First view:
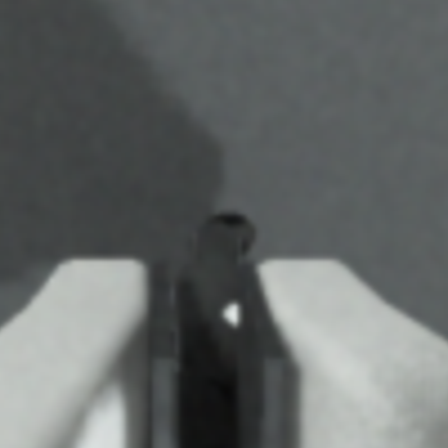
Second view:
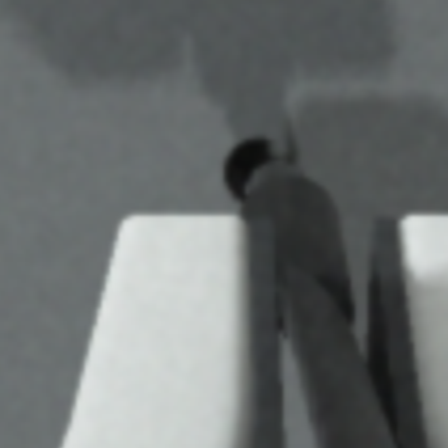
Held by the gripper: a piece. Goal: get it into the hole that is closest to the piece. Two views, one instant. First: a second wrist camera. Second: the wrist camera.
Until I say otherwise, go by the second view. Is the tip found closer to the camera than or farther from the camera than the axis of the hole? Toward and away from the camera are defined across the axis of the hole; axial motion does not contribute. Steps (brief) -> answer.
The second view: tip at (277, 190), hole at (258, 172)
The first view: tip at (215, 241), hole at (228, 236)
Let g be the gap along the axis, d the offset away from the second view's camera, and s the offset to the right in the second view
s ≈ 1.2 mm
In the second view it looks 1.6 mm out along the axis: 0.3 g + 0.95 d - 0.01 s = 1.6
In the first view it looks 0.4 mm out along the axis: 0.52 g - 0.85 d + 0.11 s = 0.4
Solving: g = 2.2 mm, d = 1.0 mm
Final answer: Farther
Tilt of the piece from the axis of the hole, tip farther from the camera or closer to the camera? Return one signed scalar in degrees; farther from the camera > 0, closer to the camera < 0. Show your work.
Tip at (277, 190)
30 mm back along its center line: (323, 339)
If it were straight, that would be at (308, 349)
The difference has a component of 6.7 px closer to the camera
At about 16.29 px/mm, that's 6.7 / 16.29 = 0.4 mm
Its back end leans asin(0.4 / 30) = 1° that way, so its tip points farther from the camera
Final answer: 1
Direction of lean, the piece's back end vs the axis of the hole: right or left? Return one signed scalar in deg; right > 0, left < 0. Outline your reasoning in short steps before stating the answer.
Tip at (277, 190)
30 mm back along its center line: (323, 339)
If it were straight, that would be at (308, 349)
The difference has a component of 17.1 px right
At about 16.52 px/mm, that's 17.1 / 16.52 = 1.0 mm
Its back end leans asin(1.0 / 30) = 2° that way, so its tip points left
Final answer: 2
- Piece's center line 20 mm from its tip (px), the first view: (210, 361)
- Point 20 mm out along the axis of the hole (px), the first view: (232, 350)
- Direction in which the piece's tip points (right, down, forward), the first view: [0.06, -0.51, 0.86]
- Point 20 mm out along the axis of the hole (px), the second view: (273, 264)
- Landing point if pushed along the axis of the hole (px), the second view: (275, 182)
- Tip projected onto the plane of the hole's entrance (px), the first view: (215, 230)
